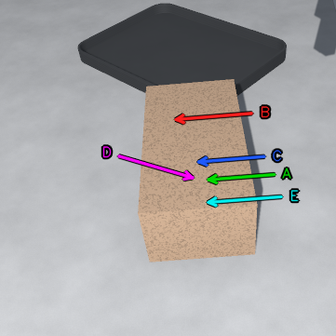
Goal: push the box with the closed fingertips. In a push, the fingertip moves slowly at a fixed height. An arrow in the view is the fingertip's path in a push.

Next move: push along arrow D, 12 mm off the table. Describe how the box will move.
It slides along with almost no turn.
